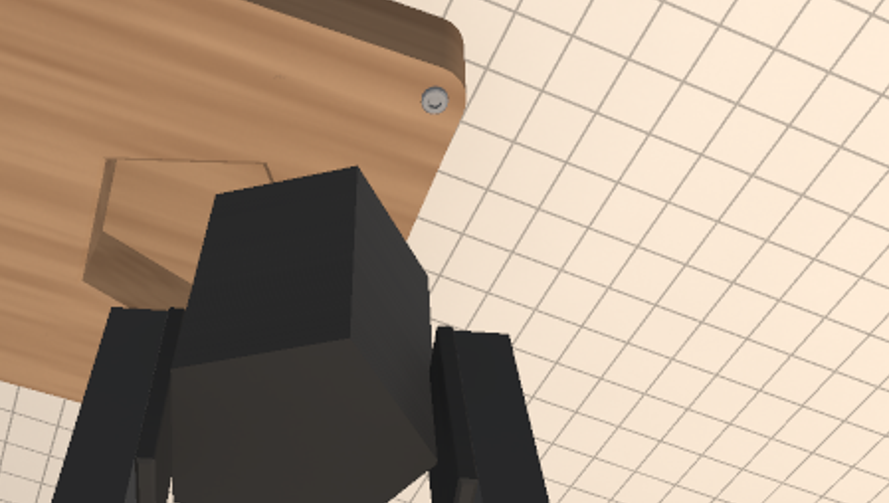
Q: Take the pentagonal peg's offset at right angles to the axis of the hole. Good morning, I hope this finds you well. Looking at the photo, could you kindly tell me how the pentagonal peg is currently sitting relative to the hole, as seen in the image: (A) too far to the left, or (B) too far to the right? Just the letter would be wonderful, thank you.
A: B
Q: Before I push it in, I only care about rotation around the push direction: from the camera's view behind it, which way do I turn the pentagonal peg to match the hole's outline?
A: Clockwise
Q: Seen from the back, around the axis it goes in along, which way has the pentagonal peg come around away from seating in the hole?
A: Counterclockwise
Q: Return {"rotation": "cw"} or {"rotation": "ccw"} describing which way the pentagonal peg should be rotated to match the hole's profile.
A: {"rotation": "cw"}
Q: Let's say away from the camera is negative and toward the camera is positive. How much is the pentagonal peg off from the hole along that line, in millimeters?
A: +14 mm
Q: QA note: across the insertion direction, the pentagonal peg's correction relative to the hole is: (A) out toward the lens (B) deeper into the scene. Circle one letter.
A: B
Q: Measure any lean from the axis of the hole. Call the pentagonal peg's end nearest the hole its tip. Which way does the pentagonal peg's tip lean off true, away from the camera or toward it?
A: Away
